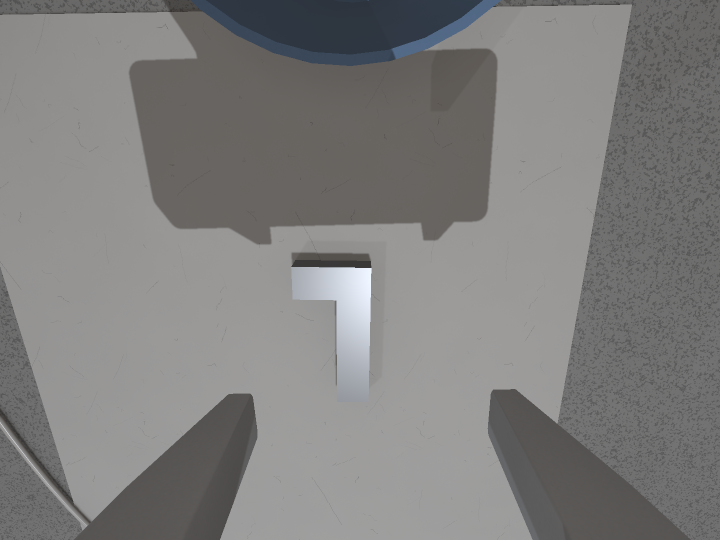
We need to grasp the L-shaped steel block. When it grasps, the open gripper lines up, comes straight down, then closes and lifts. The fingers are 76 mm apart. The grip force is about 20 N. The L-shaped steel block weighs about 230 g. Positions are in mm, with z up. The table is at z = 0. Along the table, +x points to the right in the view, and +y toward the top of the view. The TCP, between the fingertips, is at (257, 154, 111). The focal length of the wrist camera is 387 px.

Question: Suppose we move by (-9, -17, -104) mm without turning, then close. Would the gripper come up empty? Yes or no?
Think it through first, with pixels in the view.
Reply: Open fingertips: (290, 322) and (417, 319)
Their height above the table: 7 mm
Way in: clear.
The fingers overlap it by 7 mm from their tips.
Width at the pads: 19 mm
Once gripped, the pads press on it head-on.
Weight: about 230 g
Center of mass: (345, 322), 5 mm horizontally from the middle of where it's gripped
The pads can hold that.
Answer: No

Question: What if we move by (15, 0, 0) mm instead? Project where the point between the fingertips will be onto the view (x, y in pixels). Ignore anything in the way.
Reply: (418, 413)

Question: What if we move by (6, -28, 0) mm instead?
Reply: (387, 480)

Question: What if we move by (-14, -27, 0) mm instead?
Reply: (329, 477)

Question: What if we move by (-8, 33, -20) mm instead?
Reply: (349, 296)

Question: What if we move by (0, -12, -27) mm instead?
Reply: (370, 393)

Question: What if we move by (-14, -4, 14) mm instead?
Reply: (324, 455)

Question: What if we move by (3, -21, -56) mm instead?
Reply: (374, 372)

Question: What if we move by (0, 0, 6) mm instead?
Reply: (371, 426)
